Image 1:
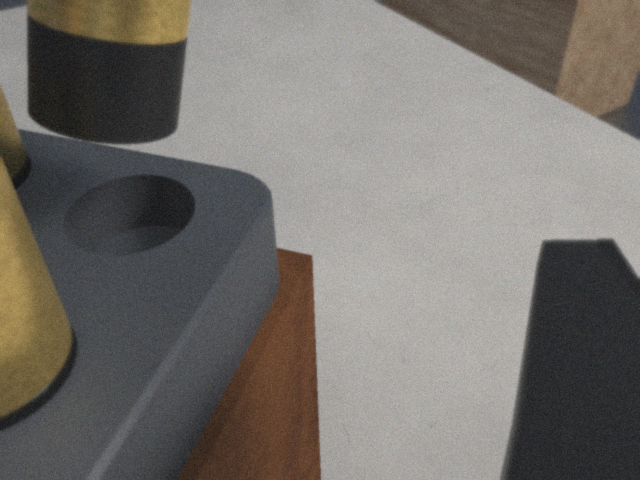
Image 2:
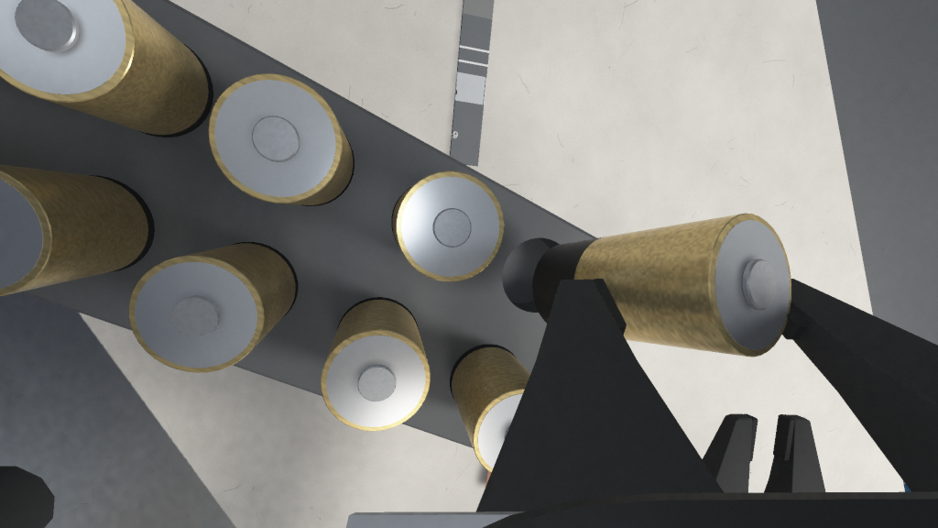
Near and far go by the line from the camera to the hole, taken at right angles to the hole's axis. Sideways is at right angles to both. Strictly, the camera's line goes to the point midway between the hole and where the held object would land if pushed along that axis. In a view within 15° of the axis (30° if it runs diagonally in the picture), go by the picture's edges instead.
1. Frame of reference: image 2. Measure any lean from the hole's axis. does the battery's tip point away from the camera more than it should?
no

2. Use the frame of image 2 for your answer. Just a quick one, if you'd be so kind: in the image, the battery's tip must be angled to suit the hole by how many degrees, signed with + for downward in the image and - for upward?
-15.6°

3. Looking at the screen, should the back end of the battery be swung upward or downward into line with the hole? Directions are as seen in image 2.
downward

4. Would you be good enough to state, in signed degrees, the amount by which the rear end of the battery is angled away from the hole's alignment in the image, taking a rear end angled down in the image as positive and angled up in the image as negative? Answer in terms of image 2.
-15.6°
